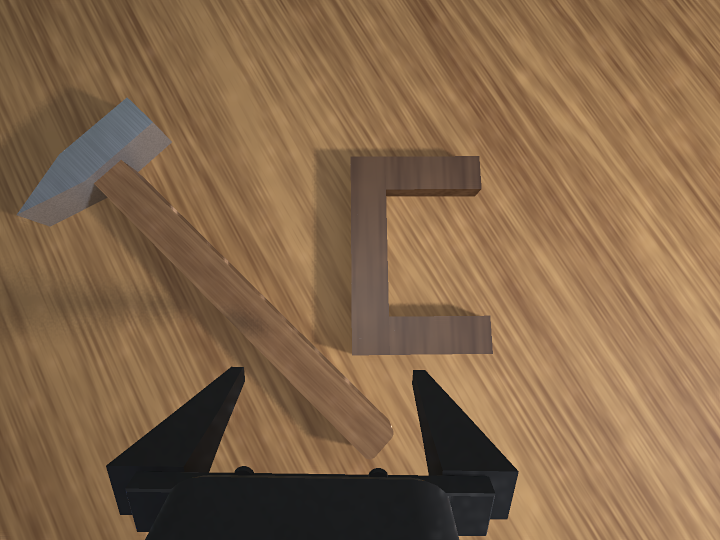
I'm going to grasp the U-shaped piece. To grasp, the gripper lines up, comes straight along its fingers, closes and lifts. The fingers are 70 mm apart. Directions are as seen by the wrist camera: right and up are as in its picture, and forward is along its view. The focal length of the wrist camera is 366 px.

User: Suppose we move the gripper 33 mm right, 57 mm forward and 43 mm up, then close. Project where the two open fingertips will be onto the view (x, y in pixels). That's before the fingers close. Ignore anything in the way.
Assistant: [333, 269] and [455, 272]

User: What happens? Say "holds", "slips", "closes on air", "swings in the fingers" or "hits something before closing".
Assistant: holds

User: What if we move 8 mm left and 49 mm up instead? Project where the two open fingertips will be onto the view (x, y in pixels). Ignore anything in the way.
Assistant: [225, 256] and [393, 259]

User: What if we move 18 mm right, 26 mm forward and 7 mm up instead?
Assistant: [299, 344] and [442, 347]

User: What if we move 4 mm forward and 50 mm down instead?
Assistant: [247, 489] and [411, 491]

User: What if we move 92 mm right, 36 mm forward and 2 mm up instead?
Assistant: [446, 349] and [581, 351]
